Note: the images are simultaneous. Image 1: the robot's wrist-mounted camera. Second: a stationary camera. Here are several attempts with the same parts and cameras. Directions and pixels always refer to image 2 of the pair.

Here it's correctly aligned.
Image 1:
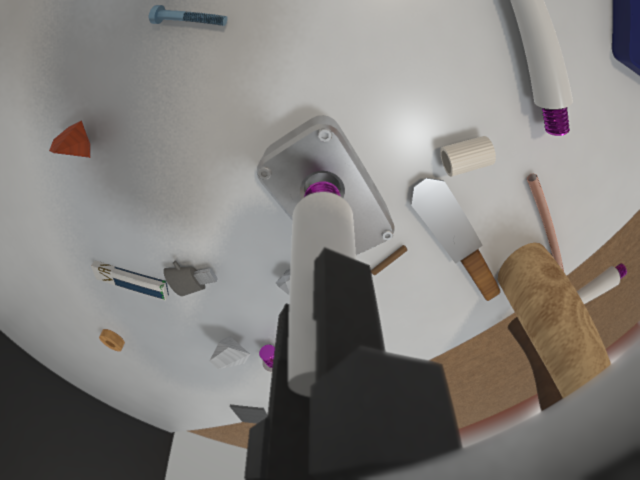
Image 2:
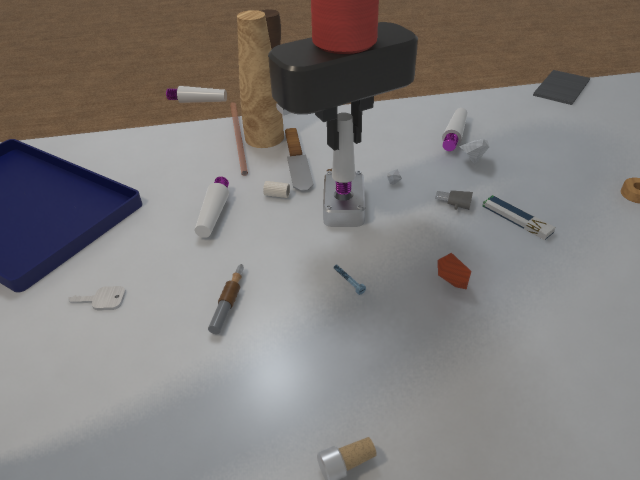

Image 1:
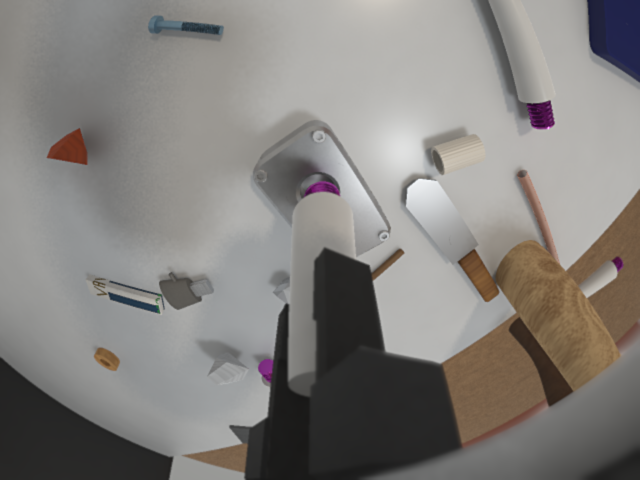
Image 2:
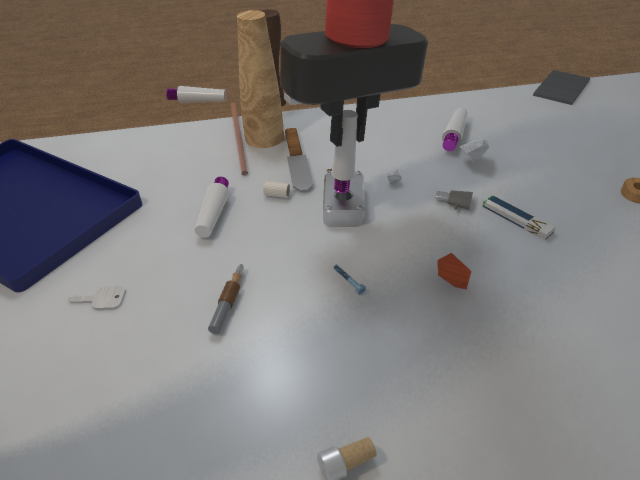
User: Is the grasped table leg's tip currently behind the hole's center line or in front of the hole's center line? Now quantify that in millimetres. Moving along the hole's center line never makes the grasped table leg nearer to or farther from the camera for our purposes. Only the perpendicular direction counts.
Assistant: 0.2 mm behind
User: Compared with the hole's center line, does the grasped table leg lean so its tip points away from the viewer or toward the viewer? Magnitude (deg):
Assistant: 3° toward
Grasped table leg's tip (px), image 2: (341, 189)
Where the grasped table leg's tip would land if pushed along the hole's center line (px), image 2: (341, 194)
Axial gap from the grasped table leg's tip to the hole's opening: 6.7 mm

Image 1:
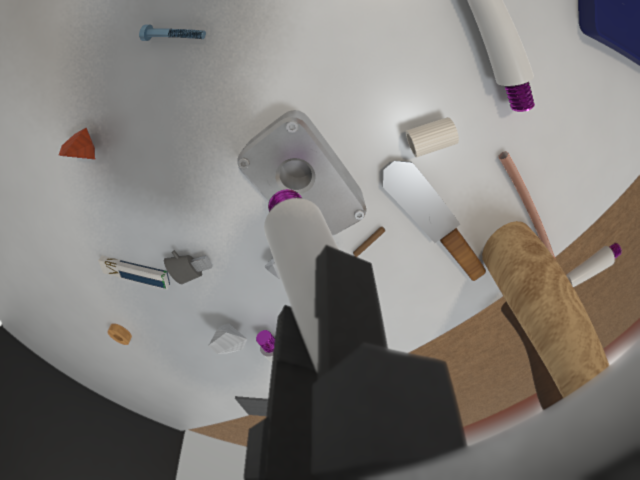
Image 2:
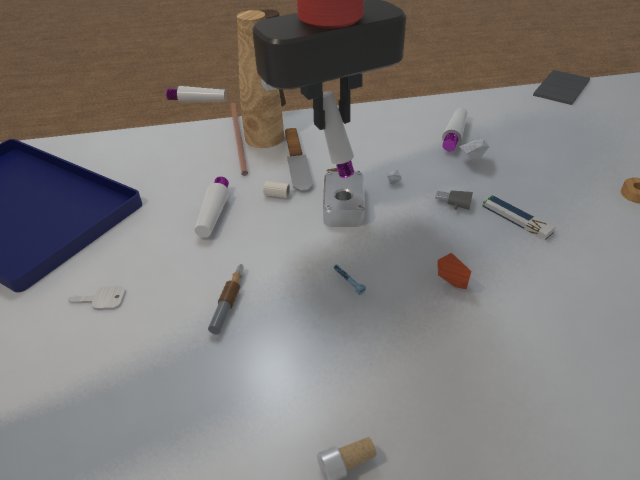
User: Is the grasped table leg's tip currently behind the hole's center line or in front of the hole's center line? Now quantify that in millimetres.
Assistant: 0.4 mm behind
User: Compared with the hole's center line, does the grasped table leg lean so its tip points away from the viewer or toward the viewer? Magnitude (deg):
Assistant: 8° toward
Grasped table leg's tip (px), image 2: (346, 174)
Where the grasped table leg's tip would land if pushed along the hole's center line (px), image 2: (346, 194)
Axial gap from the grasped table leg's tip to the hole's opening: 24.5 mm

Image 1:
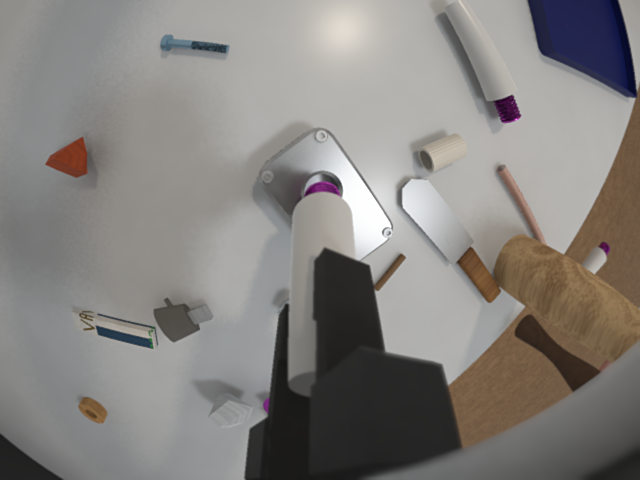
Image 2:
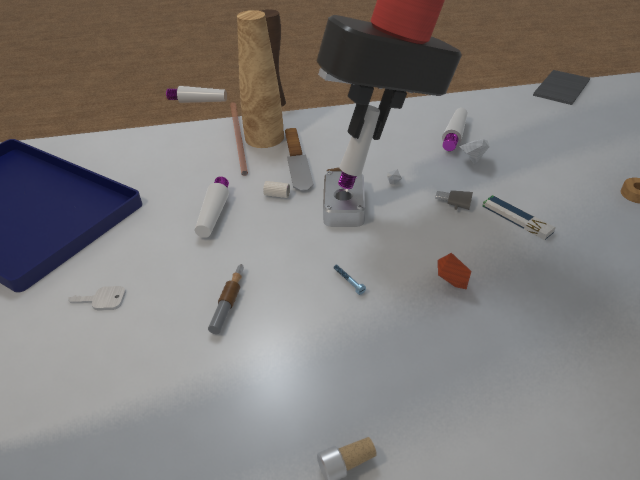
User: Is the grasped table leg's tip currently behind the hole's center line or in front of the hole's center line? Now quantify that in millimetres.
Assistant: 0.9 mm in front
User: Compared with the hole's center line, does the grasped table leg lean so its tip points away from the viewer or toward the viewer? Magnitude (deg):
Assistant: 10° toward
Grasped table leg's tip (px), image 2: (345, 185)
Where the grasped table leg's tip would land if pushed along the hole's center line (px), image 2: (345, 195)
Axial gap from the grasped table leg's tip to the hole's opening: 11.7 mm

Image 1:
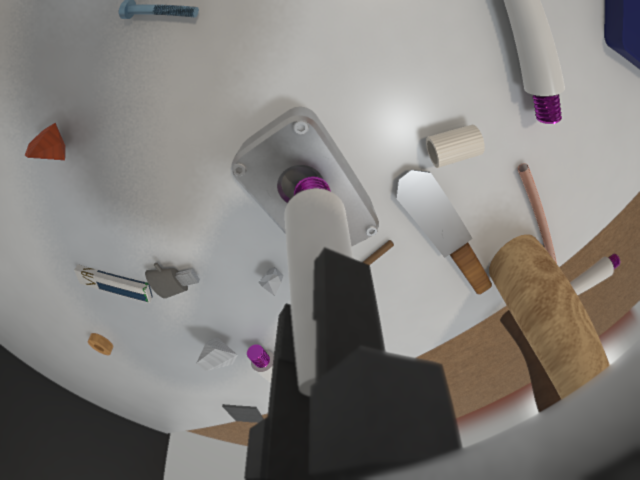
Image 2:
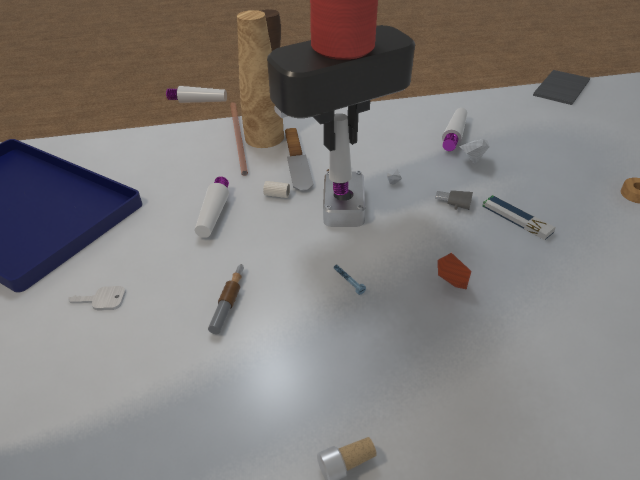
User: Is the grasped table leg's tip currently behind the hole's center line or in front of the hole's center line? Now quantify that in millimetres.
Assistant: 4.7 mm behind
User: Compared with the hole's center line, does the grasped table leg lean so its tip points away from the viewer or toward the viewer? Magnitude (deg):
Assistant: 2° toward
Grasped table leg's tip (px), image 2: (340, 191)
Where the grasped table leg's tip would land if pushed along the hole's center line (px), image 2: (340, 191)
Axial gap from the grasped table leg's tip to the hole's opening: 0.7 mm
